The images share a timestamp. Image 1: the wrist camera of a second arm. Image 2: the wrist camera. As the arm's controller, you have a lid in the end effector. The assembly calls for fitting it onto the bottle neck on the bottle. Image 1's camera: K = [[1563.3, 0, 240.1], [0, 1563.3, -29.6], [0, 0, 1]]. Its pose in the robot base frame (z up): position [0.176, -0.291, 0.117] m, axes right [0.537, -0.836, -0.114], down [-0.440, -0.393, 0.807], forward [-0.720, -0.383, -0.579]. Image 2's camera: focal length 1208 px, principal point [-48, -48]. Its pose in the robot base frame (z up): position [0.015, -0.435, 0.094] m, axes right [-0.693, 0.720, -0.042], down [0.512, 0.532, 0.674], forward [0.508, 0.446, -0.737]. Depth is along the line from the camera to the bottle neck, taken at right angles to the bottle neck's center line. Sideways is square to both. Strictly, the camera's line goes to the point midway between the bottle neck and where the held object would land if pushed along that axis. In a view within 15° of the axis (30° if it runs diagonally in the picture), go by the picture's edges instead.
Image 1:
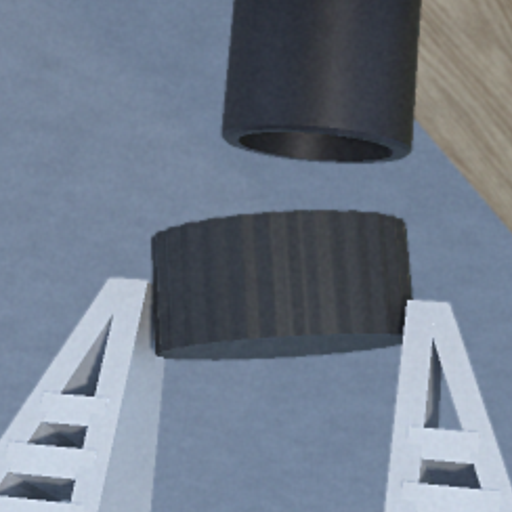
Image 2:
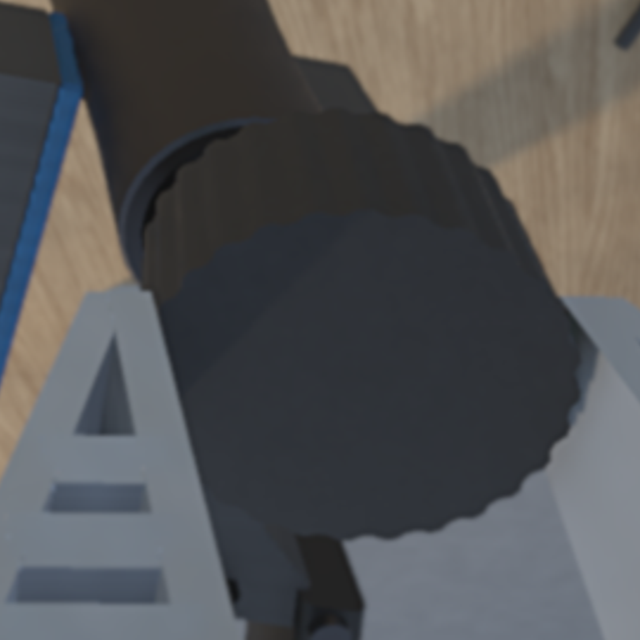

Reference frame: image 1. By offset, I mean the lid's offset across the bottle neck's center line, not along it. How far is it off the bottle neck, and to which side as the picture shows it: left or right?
3.1 mm to the left

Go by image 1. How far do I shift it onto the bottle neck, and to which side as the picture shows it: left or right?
3.1 mm to the right

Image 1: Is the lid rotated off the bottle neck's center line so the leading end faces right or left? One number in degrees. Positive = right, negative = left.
-8

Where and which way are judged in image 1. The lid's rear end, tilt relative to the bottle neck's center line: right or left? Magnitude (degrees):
right, 8°

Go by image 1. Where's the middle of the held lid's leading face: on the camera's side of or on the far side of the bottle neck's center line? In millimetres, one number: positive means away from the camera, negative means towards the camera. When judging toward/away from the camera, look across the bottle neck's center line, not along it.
3.4

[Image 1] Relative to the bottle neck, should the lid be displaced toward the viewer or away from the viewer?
Toward the viewer

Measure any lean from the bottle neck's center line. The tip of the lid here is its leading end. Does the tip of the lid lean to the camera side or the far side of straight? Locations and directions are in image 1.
It leans to the far side, by 2°.

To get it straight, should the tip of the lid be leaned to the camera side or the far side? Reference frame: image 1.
Lean it 2° to the camera side.

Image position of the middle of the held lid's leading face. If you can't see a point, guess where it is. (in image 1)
[278, 232]

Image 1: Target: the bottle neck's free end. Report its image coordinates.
[315, 147]

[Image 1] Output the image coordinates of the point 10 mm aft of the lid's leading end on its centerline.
[284, 331]

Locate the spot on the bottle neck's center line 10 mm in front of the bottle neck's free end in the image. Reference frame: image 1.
[308, 246]

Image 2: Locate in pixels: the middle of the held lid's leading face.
[328, 268]

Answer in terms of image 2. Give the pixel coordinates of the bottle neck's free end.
[243, 228]

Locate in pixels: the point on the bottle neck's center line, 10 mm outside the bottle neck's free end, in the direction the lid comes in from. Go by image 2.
[276, 314]

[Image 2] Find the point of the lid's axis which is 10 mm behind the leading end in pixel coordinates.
[350, 368]

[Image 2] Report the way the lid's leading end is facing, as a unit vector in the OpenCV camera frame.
[0.14, -0.39, 0.91]

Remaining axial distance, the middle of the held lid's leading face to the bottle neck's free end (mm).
8.5 mm

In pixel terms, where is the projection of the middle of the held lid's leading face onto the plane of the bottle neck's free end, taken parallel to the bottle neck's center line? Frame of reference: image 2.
[296, 199]

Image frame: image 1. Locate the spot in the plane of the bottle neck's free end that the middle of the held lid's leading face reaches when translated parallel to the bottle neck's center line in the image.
[285, 150]

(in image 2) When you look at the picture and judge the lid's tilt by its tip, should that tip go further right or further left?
The tip should go further left.

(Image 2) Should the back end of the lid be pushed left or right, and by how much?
Right, 8°
